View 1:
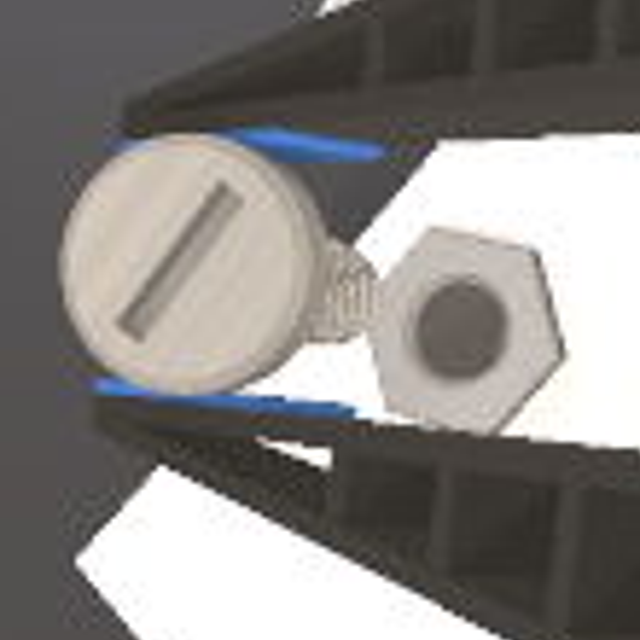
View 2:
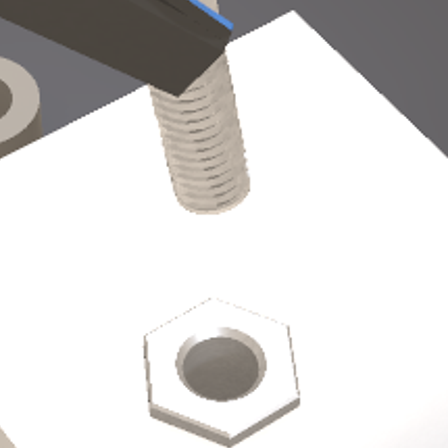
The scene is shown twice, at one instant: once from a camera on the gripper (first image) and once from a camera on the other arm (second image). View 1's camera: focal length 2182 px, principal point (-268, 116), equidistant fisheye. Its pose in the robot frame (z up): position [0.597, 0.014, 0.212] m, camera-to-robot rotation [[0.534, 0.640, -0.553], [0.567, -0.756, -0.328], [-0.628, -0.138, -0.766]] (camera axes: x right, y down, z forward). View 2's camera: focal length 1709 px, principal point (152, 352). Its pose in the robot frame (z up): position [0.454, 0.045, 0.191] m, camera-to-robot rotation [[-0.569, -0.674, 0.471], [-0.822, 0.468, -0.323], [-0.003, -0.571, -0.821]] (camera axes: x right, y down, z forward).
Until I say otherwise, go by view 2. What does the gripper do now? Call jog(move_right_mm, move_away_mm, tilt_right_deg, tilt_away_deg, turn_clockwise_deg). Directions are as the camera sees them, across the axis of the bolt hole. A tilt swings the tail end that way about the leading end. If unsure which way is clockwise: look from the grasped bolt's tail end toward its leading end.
jog(1.7, 0.9, 10, -3, 0)

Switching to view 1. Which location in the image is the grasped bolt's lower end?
(332, 294)

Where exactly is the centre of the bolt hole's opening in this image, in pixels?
(456, 331)

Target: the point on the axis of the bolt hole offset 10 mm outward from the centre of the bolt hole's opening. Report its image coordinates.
(416, 325)

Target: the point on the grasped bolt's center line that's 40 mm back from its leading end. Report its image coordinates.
(181, 262)

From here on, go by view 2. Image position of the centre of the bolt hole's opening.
(221, 363)

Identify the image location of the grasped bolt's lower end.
(213, 188)

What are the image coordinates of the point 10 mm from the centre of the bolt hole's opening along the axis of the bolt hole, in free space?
(223, 312)

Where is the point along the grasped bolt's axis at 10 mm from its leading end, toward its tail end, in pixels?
(197, 115)

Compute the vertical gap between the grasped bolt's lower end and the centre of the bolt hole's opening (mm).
31.9 mm

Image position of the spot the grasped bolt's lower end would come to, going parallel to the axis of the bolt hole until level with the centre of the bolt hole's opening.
(205, 369)

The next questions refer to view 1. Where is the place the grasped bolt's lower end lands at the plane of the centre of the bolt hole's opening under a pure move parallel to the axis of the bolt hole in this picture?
(473, 318)

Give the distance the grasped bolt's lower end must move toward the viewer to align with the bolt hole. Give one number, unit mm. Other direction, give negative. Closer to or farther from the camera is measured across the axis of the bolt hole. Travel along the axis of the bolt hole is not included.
-1.4

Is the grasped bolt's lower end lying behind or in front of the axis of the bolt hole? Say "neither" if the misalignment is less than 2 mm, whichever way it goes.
neither
